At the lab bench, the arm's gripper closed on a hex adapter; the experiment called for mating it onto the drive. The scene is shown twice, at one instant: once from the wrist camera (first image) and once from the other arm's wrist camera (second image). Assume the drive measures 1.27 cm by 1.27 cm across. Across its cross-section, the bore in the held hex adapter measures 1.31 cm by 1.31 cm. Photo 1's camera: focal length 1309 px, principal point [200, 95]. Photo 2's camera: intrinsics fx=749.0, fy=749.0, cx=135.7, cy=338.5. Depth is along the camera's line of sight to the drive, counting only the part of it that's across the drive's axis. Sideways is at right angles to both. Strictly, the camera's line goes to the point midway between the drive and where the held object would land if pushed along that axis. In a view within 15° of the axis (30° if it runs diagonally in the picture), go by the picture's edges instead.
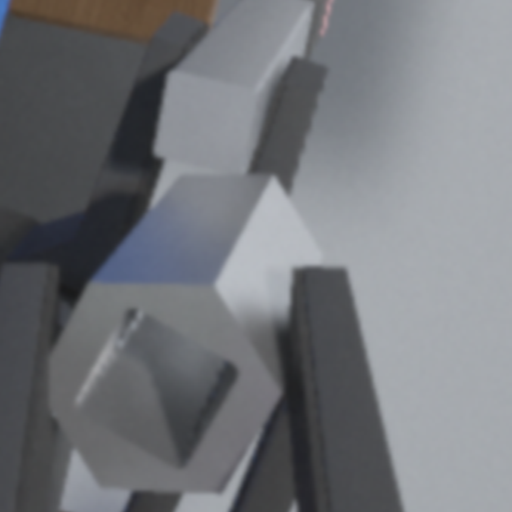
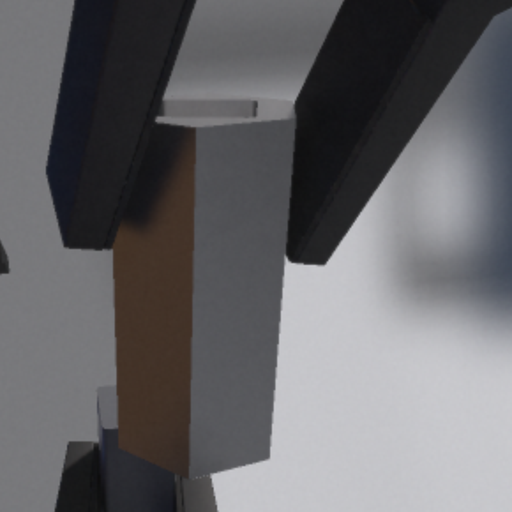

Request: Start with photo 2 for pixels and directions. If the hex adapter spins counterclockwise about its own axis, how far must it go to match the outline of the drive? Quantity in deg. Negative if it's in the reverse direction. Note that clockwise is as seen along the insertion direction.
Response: +16

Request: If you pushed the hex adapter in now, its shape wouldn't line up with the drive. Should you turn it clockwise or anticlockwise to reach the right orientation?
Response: Turn it anticlockwise.

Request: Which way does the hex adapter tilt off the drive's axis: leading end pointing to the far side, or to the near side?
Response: Near side

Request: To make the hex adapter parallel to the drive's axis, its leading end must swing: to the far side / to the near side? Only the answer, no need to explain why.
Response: Far side

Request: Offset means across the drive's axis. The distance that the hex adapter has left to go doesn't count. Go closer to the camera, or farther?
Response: Farther.

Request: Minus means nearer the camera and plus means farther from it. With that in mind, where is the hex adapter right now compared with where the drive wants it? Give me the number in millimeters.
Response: -14.1 mm
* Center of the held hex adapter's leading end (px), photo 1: [229, 253]
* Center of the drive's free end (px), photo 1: [205, 123]
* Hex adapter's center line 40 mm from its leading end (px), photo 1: [172, 359]
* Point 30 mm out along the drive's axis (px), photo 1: [157, 191]
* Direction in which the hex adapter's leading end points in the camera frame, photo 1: [0.18, -0.17, 0.97]
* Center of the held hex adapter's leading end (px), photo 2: [196, 431]
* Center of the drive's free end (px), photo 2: [135, 404]
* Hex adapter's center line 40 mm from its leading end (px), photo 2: [202, 172]
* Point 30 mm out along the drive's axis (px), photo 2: [134, 245]
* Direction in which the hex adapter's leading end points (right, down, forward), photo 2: [0.01, 0.90, 0.44]
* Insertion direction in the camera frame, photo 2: [0.01, 0.86, 0.51]
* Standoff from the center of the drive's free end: 5.3 mm
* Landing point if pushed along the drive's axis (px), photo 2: [195, 457]
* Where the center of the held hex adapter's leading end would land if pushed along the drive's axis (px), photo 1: [236, 239]
